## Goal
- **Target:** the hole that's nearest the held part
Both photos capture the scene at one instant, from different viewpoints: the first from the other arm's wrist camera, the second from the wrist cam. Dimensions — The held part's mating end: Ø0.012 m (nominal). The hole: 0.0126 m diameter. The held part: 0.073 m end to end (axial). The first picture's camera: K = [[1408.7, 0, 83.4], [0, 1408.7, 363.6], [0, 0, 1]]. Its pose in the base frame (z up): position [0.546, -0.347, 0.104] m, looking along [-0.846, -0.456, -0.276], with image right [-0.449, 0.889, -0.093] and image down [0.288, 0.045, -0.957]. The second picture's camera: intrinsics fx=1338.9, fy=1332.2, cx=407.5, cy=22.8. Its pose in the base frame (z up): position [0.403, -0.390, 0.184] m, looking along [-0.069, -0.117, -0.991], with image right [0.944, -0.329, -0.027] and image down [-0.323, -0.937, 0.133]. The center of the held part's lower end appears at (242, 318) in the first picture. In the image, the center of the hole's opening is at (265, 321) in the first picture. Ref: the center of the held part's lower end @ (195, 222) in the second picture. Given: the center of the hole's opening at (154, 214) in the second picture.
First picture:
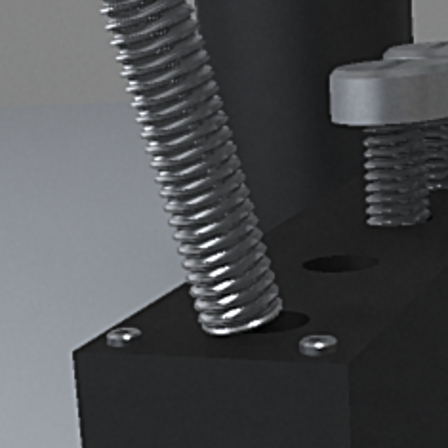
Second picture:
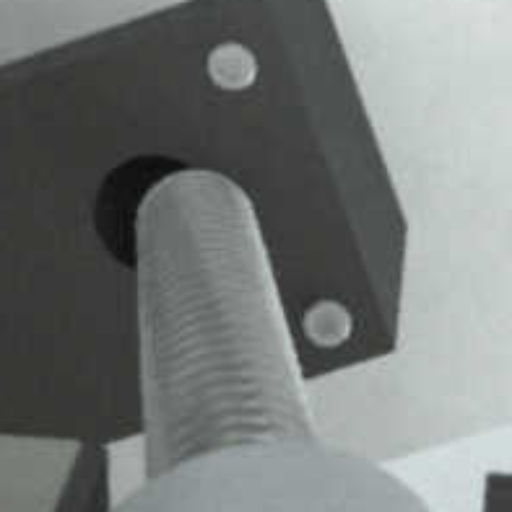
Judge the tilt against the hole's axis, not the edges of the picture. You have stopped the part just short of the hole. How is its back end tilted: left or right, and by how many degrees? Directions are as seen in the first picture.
Left, 12.4°
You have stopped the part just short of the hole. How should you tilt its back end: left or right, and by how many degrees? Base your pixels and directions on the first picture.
Right, 12.4°
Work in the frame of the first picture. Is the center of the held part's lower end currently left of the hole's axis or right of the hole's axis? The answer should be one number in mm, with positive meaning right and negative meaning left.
-3
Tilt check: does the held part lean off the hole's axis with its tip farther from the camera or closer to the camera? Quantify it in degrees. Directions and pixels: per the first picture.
Farther, 7.4 degrees
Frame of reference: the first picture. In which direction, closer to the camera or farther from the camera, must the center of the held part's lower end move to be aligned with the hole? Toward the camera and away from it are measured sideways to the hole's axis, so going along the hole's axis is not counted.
Farther
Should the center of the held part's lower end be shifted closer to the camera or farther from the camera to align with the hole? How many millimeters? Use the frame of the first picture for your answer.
Farther, 3 mm
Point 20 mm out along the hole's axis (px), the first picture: (257, 182)
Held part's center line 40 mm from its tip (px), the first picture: (158, 44)
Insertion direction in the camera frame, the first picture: [0.09, 0.96, 0.28]
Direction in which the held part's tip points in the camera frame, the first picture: [0.32, 0.88, 0.36]
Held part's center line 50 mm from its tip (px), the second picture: (239, 494)
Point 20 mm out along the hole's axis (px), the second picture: (105, 277)
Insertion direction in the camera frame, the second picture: [0.03, -0.13, 0.99]
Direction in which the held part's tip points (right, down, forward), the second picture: [-0.21, -0.21, 0.95]
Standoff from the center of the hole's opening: 1 mm
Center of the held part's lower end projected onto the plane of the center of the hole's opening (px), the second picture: (198, 218)
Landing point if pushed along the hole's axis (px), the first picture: (243, 328)
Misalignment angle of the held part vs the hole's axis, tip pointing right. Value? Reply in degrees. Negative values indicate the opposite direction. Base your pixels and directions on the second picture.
-13.6
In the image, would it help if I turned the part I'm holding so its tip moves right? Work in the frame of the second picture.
Yes
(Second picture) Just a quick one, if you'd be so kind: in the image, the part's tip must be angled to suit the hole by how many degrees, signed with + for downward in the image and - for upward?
+4.8°
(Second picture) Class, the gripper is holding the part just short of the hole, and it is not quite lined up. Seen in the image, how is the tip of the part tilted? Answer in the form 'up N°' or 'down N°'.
up 4.8°
